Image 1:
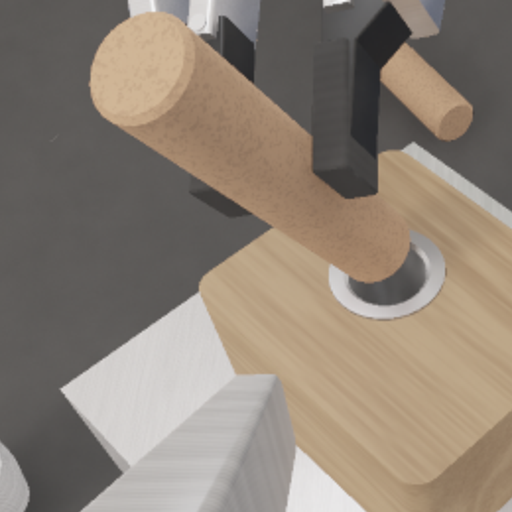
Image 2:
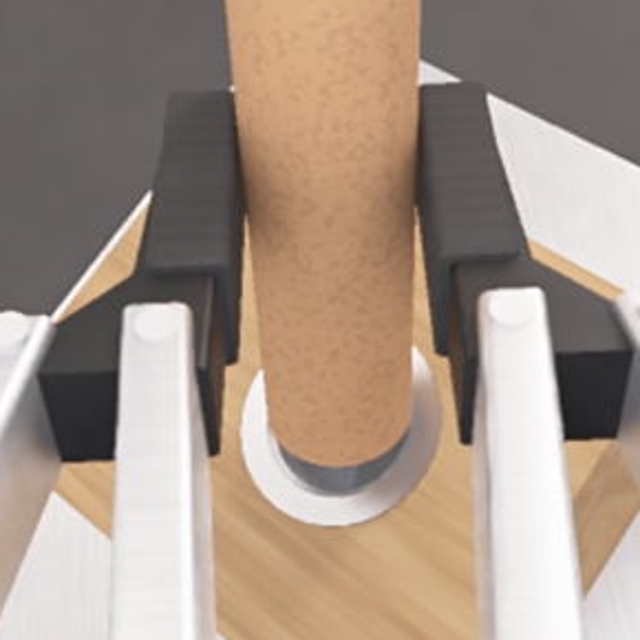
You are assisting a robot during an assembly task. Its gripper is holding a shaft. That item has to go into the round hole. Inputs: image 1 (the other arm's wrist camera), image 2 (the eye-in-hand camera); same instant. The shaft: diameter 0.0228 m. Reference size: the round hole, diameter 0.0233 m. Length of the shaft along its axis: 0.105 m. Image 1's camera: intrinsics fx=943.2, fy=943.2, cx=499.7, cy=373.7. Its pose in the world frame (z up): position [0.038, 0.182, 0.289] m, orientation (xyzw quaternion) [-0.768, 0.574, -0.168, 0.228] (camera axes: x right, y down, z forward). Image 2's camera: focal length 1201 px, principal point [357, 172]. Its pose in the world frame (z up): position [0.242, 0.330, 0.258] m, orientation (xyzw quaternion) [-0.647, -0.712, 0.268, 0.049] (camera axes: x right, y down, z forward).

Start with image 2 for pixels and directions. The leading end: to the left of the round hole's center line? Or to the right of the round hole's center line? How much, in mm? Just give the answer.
Right, 2.8 mm

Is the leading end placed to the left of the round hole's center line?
No

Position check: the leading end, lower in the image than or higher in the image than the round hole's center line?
Lower

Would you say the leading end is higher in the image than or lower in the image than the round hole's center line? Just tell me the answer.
Lower

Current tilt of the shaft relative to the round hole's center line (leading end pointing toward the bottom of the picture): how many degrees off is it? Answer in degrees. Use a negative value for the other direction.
23

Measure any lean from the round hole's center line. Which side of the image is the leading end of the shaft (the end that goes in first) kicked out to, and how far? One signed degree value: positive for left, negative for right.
14°
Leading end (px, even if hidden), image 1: [375, 245]
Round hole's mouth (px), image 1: [387, 271]
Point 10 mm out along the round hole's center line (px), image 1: [383, 249]
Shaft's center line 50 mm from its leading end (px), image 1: [287, 179]
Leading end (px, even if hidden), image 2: [339, 411]
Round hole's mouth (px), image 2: [339, 419]
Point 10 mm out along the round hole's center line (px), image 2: [320, 402]
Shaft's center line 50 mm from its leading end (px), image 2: [329, 167]
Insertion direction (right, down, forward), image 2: [0.28, 0.44, 0.85]
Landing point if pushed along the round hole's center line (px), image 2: [355, 427]
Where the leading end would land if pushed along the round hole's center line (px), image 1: [378, 266]
